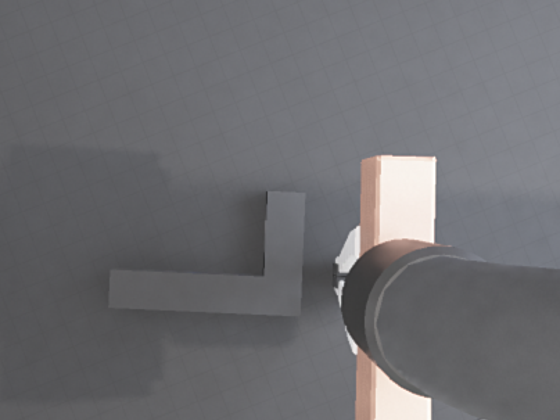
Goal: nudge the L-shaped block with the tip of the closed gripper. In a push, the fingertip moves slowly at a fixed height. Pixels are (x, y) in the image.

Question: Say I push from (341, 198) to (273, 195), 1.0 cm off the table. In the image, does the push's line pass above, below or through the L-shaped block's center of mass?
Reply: Above it

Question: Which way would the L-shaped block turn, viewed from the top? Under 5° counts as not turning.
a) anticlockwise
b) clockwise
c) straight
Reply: a
